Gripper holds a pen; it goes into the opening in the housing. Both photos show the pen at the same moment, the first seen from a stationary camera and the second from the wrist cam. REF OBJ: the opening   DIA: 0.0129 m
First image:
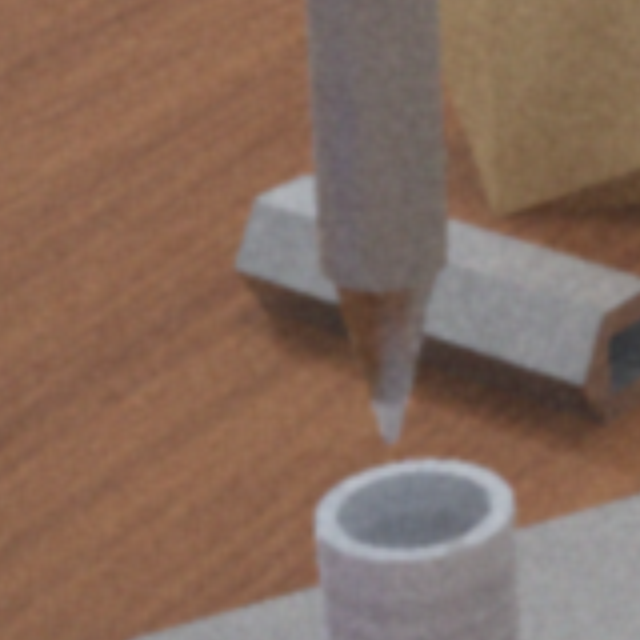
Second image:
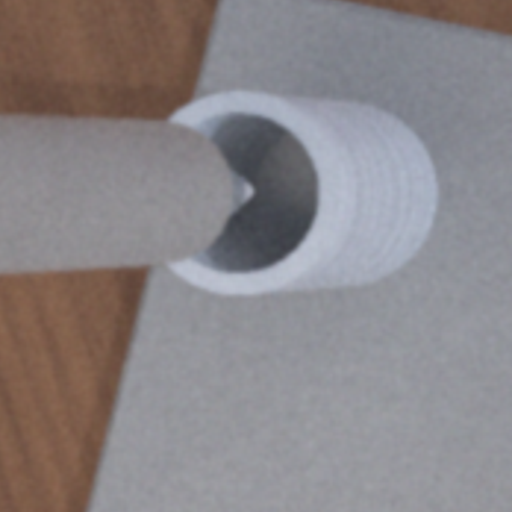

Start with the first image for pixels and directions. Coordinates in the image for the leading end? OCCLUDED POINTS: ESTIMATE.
(391,439)
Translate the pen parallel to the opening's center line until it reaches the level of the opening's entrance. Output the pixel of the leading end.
(395,498)
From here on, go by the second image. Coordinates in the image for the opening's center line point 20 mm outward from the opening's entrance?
(145,192)
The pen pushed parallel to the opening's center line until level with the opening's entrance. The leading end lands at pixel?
(269,191)
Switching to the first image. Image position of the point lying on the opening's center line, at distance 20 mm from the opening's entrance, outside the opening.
(398,291)
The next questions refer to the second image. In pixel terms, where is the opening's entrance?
(236,193)
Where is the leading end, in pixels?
(246,191)
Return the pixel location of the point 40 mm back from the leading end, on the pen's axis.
(20,194)
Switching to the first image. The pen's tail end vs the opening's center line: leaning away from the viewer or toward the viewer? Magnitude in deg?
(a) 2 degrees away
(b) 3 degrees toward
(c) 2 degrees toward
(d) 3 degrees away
c
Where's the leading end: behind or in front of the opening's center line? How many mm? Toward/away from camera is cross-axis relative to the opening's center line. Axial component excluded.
behind, 2.1 mm
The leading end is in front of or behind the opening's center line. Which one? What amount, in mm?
behind, 2.1 mm
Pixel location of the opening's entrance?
(414,509)
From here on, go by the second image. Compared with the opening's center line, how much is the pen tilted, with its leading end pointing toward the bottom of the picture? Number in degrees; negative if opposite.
0
